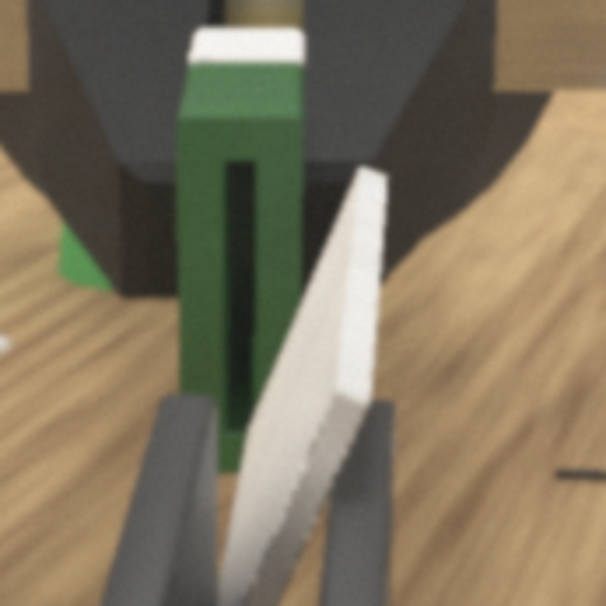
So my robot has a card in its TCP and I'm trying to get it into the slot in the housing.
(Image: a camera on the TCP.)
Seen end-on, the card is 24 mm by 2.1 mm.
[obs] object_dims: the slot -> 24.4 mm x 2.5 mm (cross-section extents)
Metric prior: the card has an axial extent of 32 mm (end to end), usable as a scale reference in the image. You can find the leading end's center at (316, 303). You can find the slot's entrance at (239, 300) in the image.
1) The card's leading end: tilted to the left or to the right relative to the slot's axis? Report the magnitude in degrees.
4° right
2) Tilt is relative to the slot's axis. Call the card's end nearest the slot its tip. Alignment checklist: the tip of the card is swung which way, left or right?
right
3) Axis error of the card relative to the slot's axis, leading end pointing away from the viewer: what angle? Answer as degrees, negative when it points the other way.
-1
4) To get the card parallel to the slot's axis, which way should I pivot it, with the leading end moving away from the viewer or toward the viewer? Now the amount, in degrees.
1° away
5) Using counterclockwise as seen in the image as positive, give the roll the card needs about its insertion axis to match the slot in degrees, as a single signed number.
21
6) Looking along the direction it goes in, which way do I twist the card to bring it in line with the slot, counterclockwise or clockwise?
Twist it 21° counterclockwise.
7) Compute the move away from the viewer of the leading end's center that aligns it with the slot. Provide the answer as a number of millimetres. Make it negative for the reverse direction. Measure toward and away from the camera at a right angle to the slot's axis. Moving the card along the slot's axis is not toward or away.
+4.0
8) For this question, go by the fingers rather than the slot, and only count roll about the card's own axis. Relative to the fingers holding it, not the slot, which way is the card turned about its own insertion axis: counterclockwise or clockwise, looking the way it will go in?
Clockwise
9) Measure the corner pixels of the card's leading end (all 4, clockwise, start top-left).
(360, 166), (386, 175), (274, 435), (249, 426)
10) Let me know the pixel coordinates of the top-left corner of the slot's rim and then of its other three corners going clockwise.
(224, 162), (255, 162), (254, 433), (225, 433)
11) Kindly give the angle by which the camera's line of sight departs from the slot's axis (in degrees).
27
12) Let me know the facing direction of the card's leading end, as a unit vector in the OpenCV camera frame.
[0.01, -0.25, 0.97]
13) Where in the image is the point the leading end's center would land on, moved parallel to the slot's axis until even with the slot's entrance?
(316, 257)
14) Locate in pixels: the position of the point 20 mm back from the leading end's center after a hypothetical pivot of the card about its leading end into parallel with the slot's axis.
(318, 444)
